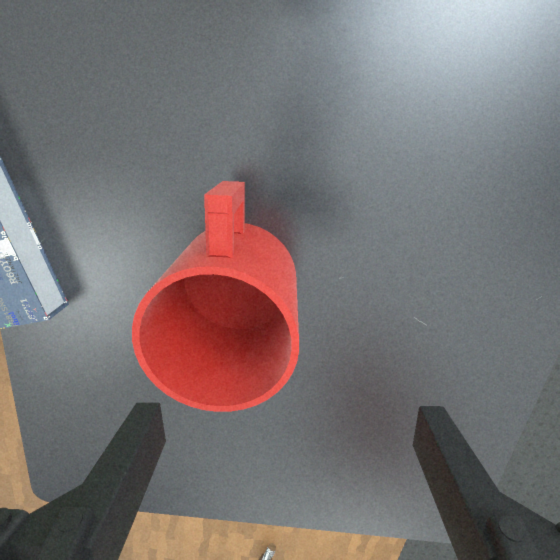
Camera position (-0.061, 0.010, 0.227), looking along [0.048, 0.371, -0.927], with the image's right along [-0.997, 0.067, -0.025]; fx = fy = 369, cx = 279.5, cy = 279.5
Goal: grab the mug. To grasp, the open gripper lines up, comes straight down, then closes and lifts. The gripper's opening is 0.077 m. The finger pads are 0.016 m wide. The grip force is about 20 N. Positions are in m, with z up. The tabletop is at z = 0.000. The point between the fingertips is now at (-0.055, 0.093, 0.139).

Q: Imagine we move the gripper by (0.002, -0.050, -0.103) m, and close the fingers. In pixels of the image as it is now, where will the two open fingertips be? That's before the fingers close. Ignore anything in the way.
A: (205, 201) and (355, 201)

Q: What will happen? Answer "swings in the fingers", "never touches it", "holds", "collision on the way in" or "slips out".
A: holds

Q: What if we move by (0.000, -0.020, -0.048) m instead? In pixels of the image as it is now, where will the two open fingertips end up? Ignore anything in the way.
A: (191, 298) and (381, 299)
